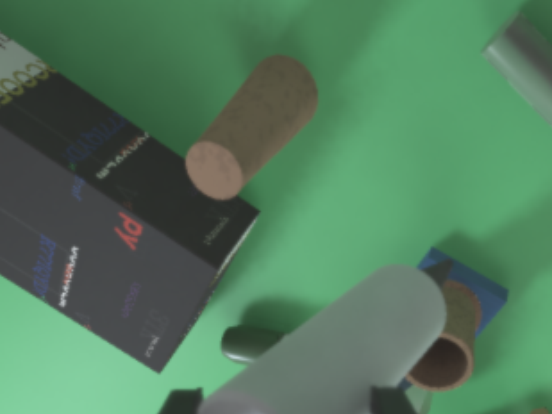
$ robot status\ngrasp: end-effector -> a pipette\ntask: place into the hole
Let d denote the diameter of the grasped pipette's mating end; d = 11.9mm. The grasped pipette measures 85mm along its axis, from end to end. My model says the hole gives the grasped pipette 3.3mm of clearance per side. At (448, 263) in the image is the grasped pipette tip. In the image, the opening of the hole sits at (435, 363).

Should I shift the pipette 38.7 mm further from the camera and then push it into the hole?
No. Swing the pipette's rear end 17° to the right and 4° further from the camera, pivoting on its leading end. Then make that move, and guide it straight in.
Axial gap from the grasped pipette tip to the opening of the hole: 13.6 mm
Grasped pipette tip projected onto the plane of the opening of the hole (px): (450, 242)
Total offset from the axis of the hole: 38.7 mm
